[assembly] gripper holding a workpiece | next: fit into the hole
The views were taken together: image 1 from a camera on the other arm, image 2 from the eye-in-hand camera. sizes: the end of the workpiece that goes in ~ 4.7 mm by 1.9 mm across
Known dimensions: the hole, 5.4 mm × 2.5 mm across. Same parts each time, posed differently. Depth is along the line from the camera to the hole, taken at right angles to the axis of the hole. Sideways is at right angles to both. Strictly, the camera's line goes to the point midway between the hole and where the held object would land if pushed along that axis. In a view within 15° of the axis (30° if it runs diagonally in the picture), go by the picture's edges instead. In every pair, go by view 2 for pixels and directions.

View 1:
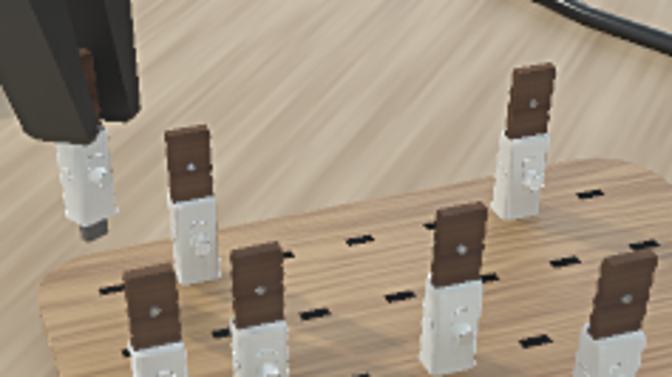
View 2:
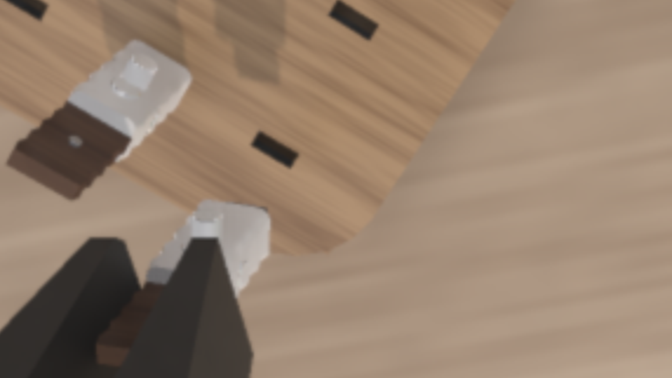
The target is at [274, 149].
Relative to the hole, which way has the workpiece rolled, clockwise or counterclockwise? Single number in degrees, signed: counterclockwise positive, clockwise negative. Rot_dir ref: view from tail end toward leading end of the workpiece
25

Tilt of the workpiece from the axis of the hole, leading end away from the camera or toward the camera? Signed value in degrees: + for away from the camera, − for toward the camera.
0

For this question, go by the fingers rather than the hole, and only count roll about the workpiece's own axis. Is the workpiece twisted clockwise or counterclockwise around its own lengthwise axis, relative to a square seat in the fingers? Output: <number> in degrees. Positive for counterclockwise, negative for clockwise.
-11

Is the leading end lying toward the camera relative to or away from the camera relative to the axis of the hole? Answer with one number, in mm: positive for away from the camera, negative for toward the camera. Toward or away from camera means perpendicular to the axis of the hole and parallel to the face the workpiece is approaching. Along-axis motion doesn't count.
3.3

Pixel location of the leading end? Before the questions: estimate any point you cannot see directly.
[248, 211]

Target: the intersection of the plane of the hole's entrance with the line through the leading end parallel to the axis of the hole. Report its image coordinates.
[273, 177]

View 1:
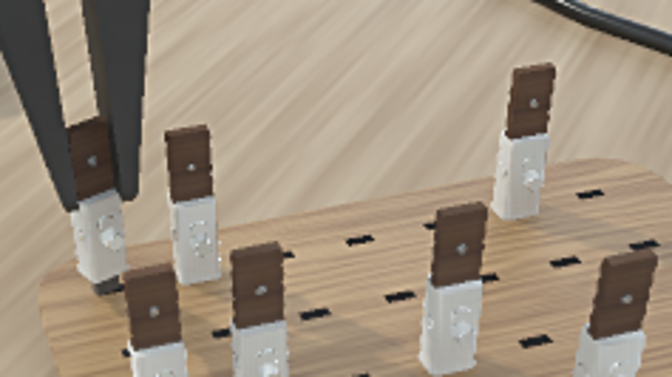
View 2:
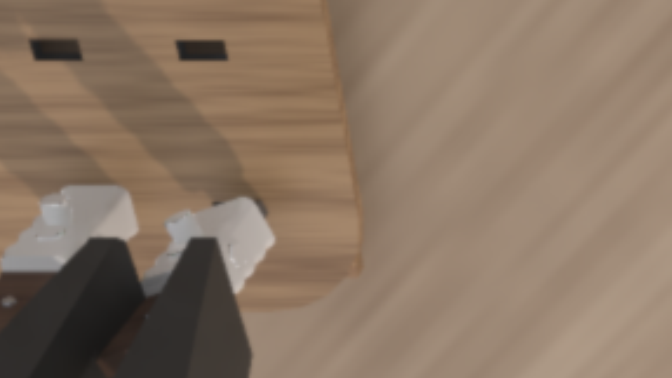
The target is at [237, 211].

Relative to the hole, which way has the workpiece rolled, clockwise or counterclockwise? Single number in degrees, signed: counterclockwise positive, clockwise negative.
20

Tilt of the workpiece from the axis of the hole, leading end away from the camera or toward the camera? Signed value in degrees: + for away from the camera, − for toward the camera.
2

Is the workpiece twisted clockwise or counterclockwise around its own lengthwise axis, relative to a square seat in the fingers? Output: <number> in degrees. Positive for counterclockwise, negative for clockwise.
20

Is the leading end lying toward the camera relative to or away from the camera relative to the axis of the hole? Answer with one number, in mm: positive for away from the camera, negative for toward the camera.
-0.9

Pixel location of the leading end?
[247, 211]

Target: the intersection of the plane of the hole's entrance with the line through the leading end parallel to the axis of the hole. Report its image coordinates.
[248, 210]

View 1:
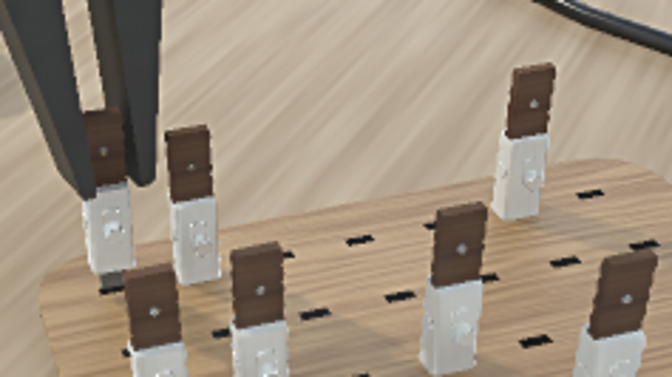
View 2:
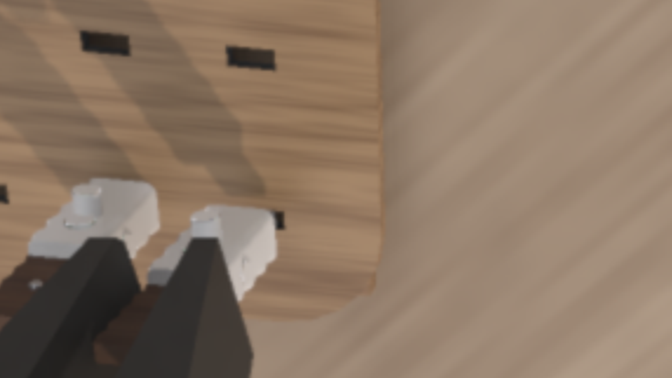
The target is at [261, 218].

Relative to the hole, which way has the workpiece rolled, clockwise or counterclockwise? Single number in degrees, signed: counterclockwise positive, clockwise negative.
2

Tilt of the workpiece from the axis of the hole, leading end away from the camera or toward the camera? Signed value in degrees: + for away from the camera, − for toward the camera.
0

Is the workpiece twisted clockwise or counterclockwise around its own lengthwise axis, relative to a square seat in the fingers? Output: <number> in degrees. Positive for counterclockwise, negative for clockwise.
-4

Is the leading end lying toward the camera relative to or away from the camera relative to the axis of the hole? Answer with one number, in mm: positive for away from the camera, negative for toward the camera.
-1.1

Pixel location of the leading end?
[255, 216]

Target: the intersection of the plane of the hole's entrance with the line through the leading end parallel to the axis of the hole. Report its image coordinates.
[261, 208]

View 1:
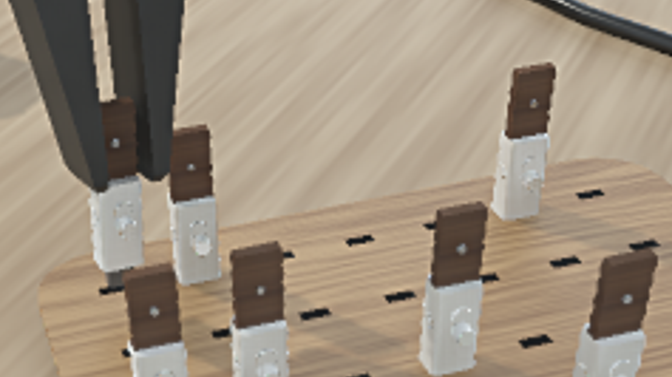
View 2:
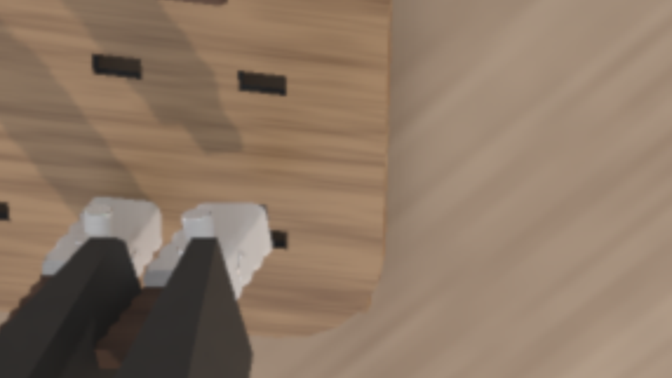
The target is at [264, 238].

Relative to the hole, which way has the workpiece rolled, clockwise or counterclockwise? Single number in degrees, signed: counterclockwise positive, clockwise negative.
9

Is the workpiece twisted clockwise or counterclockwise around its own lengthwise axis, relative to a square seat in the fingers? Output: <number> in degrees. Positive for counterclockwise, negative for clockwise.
0

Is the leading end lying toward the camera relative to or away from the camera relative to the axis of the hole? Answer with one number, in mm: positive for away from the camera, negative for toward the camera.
-5.0

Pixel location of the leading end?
[247, 211]

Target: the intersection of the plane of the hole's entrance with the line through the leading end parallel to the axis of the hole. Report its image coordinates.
[258, 193]

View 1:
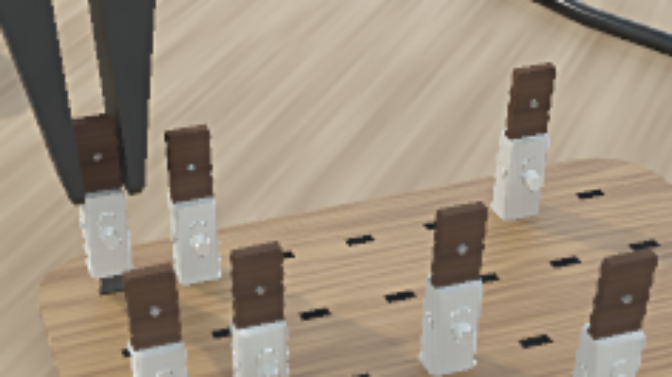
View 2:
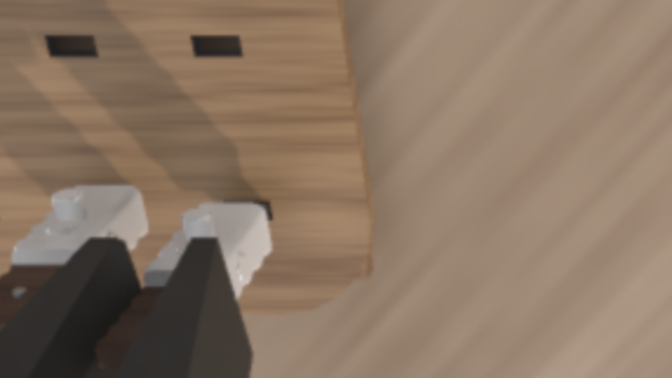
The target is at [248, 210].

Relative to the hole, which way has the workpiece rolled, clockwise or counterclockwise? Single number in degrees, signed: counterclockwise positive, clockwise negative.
0

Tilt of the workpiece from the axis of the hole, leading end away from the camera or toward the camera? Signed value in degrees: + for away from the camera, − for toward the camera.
0

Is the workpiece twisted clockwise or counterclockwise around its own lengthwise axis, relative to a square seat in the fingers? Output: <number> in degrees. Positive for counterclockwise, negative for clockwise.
0

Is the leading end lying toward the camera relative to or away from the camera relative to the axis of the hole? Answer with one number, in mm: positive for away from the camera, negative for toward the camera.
0.0

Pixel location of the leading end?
[247, 211]

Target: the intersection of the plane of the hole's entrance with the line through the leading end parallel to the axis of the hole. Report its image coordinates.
[248, 210]

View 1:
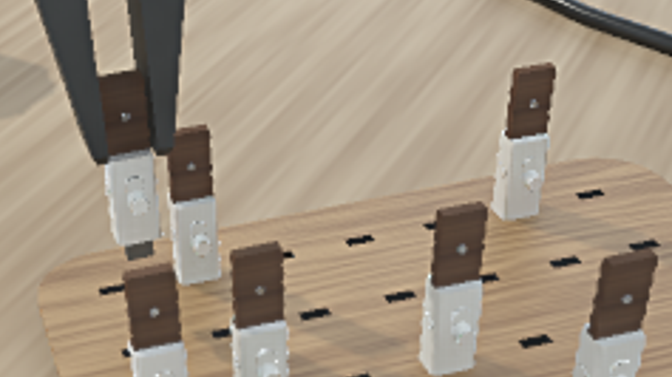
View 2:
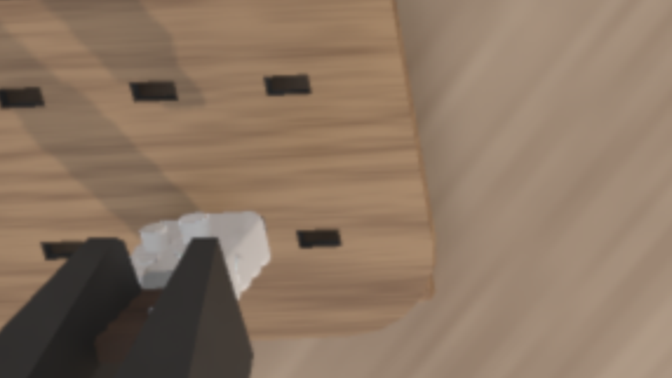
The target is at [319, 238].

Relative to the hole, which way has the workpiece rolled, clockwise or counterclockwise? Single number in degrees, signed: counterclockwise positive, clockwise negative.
0

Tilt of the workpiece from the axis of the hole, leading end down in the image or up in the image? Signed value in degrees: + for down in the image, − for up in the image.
2

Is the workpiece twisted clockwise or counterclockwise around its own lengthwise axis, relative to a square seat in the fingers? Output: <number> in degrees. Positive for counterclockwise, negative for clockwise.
3

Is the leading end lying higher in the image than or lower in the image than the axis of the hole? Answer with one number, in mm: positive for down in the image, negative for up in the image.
-6.4

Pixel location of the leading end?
[245, 224]

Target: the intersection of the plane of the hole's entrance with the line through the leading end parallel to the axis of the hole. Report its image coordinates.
[272, 191]
